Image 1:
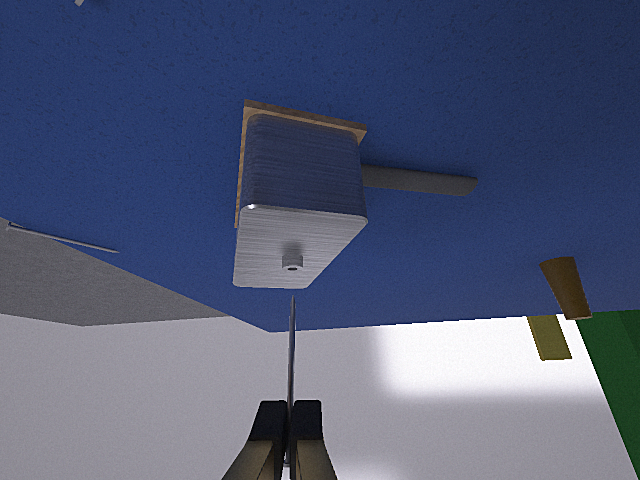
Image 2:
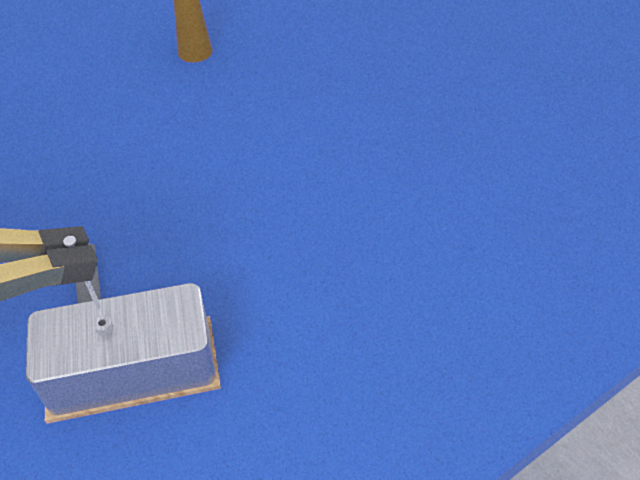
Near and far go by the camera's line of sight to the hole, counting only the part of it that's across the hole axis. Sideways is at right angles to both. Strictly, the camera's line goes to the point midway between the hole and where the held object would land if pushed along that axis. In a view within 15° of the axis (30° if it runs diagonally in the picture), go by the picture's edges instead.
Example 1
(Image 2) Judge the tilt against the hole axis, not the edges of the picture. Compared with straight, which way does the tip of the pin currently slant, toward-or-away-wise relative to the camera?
Away from the camera

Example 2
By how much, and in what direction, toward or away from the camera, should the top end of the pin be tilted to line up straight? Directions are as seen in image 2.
2° away from the camera

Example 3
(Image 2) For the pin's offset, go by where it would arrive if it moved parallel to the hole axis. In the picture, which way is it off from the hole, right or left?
right
